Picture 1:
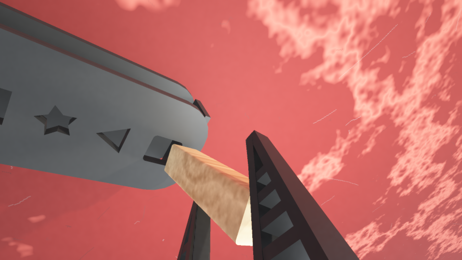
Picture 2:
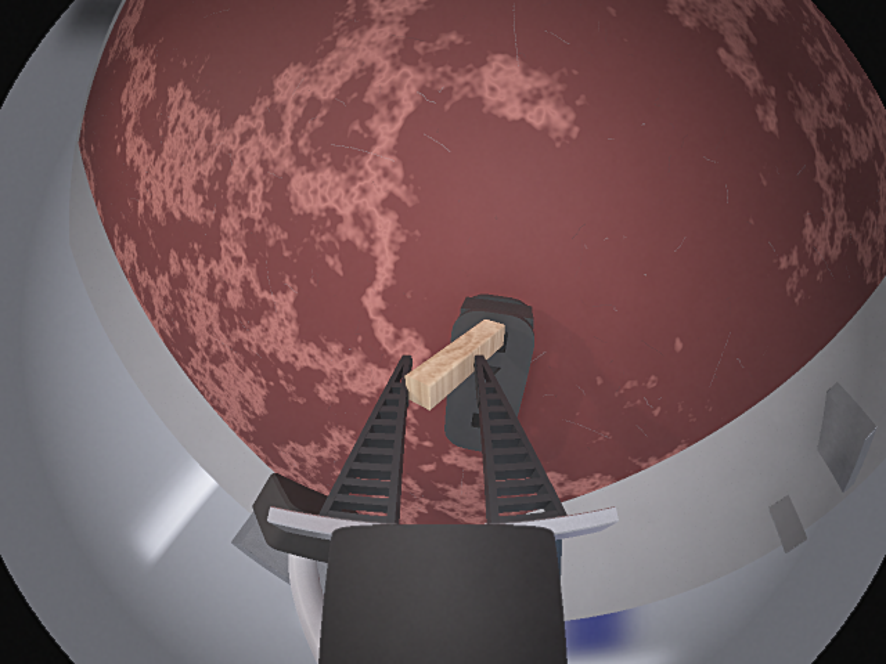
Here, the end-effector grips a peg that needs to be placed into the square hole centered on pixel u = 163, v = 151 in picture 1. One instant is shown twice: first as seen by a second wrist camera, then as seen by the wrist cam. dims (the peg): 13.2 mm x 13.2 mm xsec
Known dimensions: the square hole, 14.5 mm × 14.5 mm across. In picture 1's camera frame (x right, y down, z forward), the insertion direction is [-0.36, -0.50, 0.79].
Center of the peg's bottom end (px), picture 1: (181, 160)
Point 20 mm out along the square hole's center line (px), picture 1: (170, 179)
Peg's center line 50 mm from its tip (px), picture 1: (235, 199)
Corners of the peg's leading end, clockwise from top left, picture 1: (172, 143), (198, 150), (190, 176), (163, 171)
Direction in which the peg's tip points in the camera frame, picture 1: [-0.49, -0.13, 0.86]
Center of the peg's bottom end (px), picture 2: (493, 332)
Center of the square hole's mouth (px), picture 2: (494, 340)
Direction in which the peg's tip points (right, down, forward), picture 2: [0.60, -0.39, 0.70]
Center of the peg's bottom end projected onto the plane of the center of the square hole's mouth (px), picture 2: (494, 328)
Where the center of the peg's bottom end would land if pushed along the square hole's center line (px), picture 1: (179, 154)

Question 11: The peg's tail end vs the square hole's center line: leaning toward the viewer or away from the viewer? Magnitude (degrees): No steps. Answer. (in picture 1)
Toward, 20 deg

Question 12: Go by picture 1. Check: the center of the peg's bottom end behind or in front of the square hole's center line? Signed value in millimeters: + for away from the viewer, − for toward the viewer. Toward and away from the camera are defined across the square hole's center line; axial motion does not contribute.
4.2

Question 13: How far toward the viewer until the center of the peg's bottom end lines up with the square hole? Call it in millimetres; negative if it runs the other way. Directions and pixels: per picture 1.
4.2

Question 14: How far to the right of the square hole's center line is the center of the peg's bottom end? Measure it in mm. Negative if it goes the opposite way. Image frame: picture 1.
6.9

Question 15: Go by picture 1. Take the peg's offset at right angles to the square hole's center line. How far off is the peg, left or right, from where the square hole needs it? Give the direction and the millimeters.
6.9 mm right

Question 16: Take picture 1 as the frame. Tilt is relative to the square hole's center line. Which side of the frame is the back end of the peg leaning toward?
Right

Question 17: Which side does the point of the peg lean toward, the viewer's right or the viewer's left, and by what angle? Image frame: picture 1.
The viewer's left, 12°
